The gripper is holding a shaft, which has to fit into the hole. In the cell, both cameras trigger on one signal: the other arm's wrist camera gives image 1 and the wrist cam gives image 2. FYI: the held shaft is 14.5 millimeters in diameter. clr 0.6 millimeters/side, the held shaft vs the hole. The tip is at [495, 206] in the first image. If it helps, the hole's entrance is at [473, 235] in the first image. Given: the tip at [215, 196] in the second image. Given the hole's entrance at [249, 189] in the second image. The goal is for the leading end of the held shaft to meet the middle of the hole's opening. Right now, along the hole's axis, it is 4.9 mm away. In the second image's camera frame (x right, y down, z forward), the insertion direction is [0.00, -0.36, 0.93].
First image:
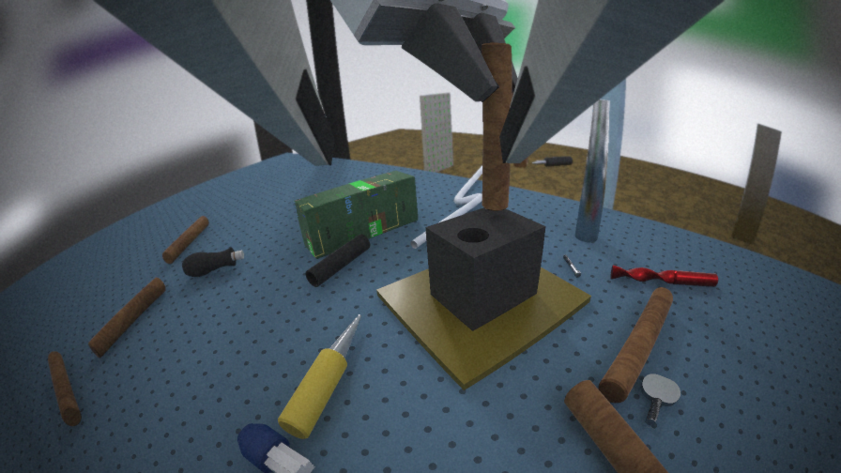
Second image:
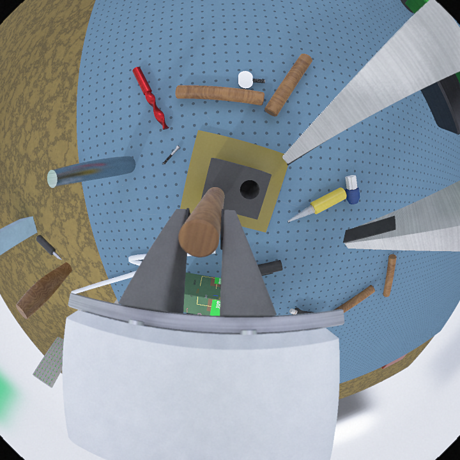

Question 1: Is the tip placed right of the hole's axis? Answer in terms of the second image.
No
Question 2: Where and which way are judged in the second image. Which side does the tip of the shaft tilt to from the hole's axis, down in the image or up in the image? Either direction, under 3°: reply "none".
none
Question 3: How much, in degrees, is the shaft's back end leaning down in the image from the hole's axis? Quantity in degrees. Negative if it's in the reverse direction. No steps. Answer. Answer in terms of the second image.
-1
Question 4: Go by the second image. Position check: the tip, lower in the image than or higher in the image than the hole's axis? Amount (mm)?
Lower, 4.3 mm
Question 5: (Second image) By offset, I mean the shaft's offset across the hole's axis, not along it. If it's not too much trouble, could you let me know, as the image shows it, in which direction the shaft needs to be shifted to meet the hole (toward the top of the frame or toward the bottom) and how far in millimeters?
Toward the top of the frame, 4.3 mm
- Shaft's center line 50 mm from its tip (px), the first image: [497, 115]
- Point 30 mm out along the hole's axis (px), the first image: [472, 175]
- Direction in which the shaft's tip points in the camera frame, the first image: [0.05, 0.87, 0.50]
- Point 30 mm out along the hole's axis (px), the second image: [254, 197]
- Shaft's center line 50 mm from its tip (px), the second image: [208, 212]
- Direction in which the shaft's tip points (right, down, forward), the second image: [0.00, -0.35, 0.94]
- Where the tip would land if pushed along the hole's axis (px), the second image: [215, 195]
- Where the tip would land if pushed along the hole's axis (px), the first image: [494, 214]
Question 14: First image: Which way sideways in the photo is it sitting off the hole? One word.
right
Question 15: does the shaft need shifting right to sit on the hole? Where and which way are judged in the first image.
no
